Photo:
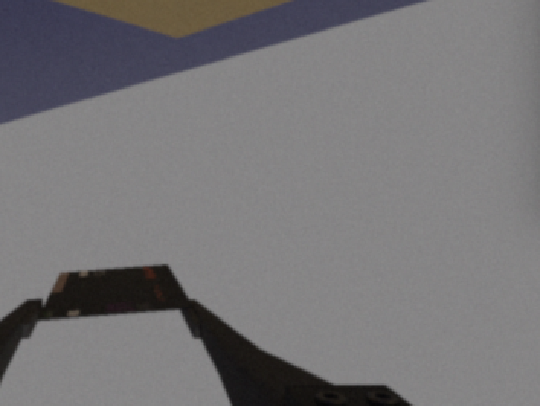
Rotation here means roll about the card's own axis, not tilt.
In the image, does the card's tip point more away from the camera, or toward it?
away
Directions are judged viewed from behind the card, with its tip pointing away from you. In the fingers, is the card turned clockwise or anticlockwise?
anticlockwise
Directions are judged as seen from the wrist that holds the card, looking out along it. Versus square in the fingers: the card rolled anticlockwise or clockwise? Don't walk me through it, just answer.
anticlockwise
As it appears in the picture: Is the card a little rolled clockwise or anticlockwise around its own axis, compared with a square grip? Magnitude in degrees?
5 deg anticlockwise
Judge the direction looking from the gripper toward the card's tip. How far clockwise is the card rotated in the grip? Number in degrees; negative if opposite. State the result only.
-5
